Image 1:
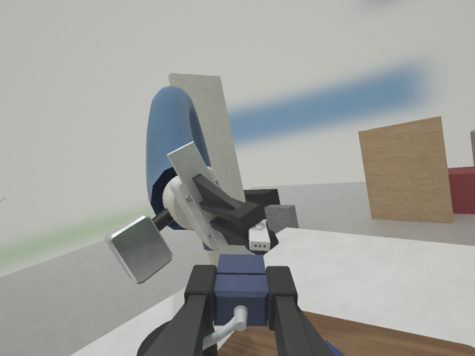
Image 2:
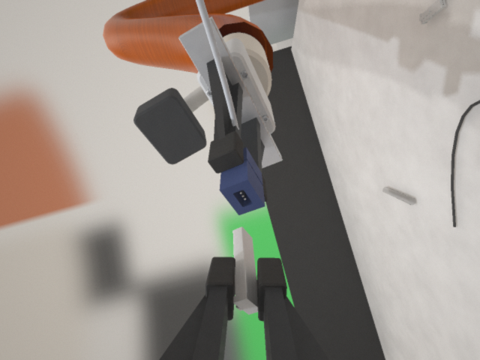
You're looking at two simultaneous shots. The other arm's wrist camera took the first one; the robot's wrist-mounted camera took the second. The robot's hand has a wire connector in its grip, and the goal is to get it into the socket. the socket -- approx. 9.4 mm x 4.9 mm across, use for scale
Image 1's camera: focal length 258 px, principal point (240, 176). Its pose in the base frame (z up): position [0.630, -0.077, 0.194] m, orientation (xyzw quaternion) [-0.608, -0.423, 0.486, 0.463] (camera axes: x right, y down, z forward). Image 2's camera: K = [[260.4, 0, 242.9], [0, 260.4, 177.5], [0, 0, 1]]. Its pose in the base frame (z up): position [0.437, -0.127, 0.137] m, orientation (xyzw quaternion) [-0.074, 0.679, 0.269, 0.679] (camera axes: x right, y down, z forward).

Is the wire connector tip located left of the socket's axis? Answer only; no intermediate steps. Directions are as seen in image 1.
No
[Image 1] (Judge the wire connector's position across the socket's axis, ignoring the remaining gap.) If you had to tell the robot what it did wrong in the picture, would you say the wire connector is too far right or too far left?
I'd say it's too far right.
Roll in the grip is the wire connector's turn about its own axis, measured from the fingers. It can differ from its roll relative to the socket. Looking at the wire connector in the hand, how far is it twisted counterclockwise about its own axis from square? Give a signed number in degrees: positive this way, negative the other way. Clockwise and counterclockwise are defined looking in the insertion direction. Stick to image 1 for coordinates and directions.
28.9
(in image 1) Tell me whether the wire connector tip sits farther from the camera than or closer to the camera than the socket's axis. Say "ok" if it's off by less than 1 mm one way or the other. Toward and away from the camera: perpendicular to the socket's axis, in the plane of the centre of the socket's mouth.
Closer
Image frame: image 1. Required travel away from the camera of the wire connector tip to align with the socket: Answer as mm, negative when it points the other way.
3.8
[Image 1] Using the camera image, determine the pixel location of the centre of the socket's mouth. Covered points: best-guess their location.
(241, 268)
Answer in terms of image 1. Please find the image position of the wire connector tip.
(260, 246)
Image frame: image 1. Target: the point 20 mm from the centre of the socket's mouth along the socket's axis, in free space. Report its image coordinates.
(241, 245)
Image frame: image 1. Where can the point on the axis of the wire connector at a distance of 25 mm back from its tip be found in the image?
(257, 226)
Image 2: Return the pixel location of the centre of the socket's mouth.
(243, 198)
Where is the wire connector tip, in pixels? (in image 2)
(242, 234)
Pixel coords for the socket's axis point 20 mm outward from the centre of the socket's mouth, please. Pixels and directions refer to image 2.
(243, 237)
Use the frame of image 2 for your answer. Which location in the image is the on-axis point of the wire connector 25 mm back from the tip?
(246, 293)
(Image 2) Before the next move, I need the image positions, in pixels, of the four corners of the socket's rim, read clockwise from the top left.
(232, 193), (243, 189), (253, 203), (242, 207)
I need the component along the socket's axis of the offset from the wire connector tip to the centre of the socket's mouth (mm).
11.2 mm
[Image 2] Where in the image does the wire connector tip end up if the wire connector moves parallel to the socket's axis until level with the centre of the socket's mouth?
(242, 213)
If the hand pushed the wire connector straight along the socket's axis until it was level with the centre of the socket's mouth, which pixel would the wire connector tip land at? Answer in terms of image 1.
(261, 259)
